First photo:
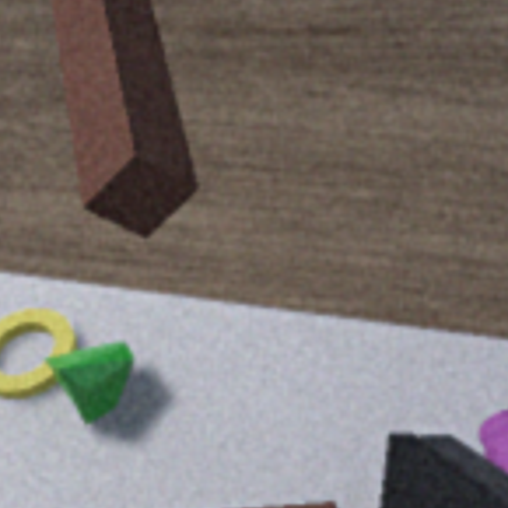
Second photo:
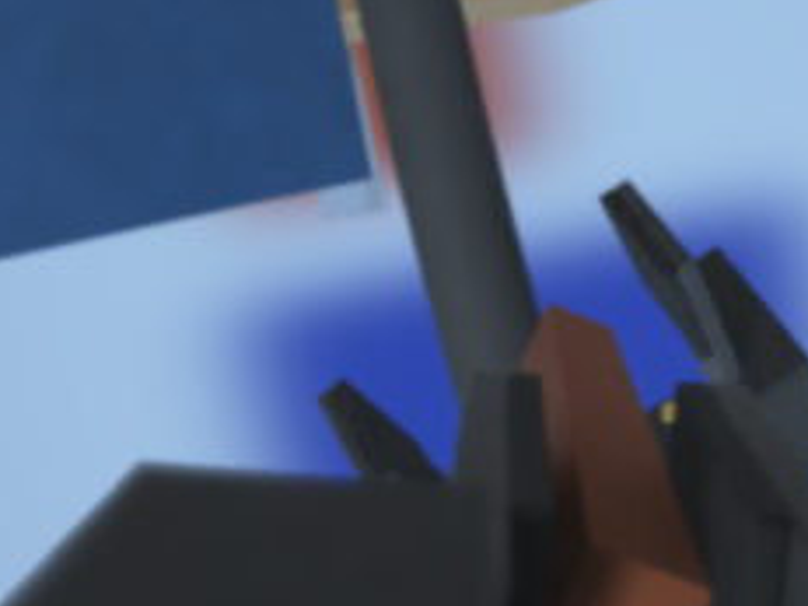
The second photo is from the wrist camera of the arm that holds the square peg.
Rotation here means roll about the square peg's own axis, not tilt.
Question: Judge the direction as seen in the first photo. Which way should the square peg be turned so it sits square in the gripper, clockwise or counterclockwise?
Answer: Clockwise
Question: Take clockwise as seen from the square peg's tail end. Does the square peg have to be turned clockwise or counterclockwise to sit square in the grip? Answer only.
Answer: Counterclockwise
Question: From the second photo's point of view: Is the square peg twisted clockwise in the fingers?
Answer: Yes
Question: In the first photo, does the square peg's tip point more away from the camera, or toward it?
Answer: Toward
